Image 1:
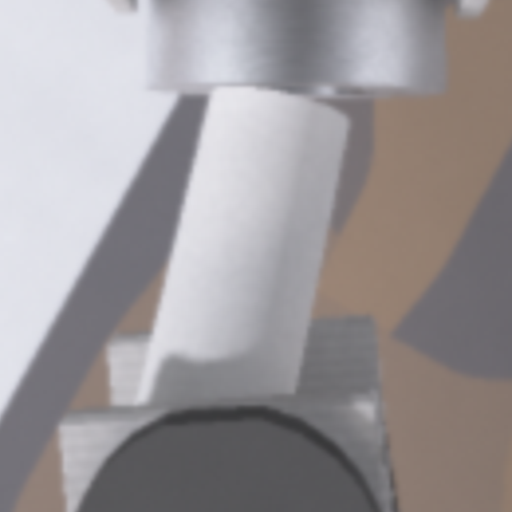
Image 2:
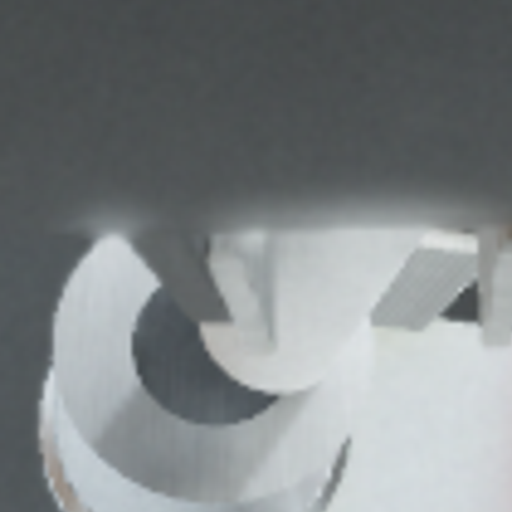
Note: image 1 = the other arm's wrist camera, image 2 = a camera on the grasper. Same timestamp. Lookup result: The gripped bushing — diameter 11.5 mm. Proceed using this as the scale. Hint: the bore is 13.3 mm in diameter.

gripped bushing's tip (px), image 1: (280, 108)
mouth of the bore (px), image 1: (295, 90)
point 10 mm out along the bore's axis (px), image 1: (293, 211)
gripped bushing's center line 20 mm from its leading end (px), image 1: (223, 362)
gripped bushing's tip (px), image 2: (270, 327)
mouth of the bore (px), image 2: (215, 344)
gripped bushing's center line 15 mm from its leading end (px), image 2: (332, 227)
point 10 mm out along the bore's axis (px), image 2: (225, 301)
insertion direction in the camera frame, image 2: [-0.17, 0.41, 0.90]
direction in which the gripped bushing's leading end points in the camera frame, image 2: [-0.35, 0.55, 0.76]
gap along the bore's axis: 2 mm
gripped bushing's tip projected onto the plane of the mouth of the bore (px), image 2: (268, 334)
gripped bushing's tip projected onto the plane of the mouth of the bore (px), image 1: (280, 88)
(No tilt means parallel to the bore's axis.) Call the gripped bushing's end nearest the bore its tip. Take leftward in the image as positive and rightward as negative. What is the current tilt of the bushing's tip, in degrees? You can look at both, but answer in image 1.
-11°
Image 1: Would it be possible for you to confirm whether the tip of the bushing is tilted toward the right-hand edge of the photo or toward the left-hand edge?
It is tilted toward the right-hand edge.
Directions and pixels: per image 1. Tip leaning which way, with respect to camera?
Away from the camera.
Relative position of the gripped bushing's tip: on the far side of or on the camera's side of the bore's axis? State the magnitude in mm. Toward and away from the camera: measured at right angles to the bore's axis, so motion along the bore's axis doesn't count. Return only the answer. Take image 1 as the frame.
camera's side, 4 mm
